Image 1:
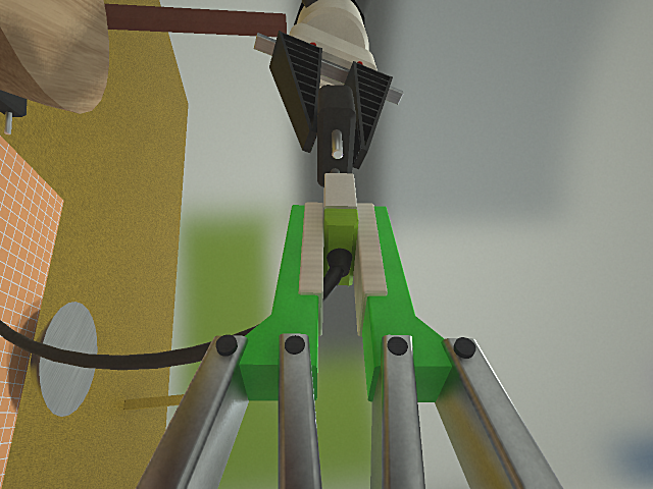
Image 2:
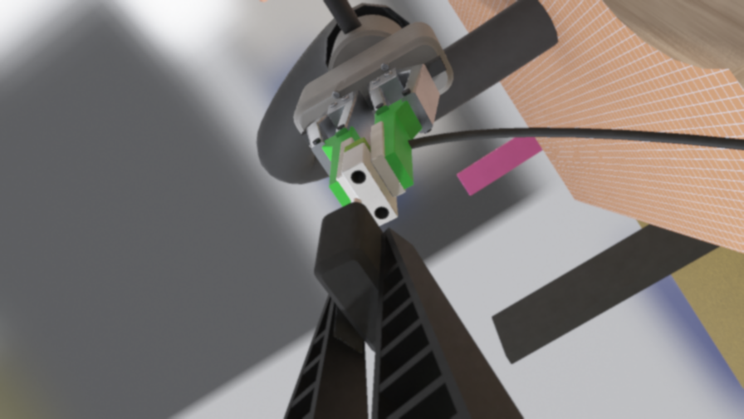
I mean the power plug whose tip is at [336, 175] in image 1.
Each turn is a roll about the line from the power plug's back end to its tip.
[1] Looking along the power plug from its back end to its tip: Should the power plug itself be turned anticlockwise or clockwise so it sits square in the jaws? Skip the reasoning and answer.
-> Anticlockwise
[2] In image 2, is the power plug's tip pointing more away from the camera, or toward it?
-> Away
